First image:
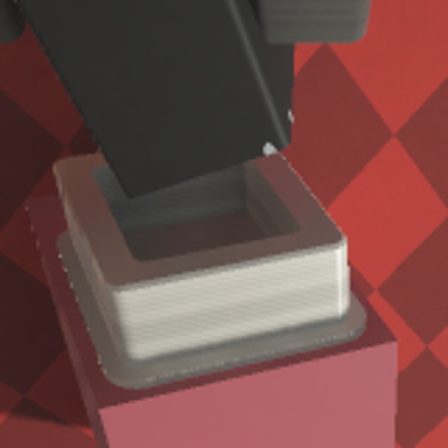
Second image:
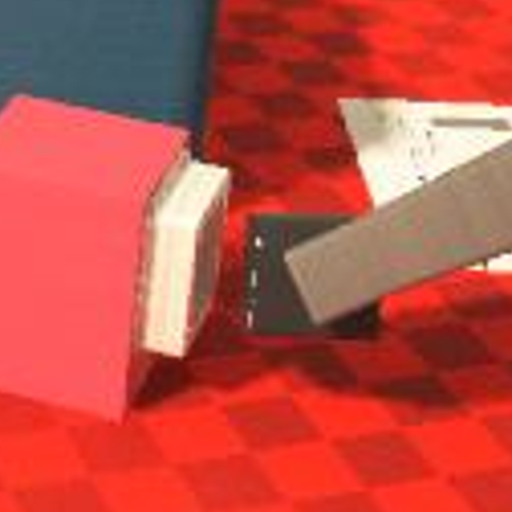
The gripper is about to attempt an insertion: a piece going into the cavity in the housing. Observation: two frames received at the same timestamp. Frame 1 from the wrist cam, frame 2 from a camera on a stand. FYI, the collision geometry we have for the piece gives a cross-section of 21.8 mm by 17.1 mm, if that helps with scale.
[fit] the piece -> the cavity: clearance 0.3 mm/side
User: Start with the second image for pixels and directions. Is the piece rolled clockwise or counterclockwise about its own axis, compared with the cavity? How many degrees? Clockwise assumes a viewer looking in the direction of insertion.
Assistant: Clockwise, 22°

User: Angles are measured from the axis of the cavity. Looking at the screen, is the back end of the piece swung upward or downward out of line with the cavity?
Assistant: upward

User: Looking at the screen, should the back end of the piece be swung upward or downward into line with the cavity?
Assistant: downward

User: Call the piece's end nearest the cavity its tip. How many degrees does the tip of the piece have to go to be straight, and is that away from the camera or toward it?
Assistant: 16°, away from the camera

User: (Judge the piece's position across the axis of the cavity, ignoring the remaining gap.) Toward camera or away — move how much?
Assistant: 4 mm away from the camera.

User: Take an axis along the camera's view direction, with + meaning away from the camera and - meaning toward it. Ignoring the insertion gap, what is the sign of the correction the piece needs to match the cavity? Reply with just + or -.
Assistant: +
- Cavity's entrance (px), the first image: [192, 198]
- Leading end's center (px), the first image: [213, 109]
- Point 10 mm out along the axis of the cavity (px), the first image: [176, 93]
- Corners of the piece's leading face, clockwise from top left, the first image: [148, 78], [295, 24], [291, 147], [125, 201]
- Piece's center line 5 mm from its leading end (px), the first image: [190, 56]
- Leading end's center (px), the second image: [248, 271]
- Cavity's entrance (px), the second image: [207, 263]
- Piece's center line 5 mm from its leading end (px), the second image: [274, 272]
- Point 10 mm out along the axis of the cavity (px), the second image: [257, 274]
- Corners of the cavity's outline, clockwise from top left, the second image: [224, 192], [212, 292], [189, 335], [201, 232]
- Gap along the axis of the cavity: 9 mm
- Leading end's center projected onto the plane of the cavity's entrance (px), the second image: [204, 261]
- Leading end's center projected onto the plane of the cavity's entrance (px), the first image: [224, 201]

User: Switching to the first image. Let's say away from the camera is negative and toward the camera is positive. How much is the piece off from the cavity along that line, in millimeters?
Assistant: +1 mm

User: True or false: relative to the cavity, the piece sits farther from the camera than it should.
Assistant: False
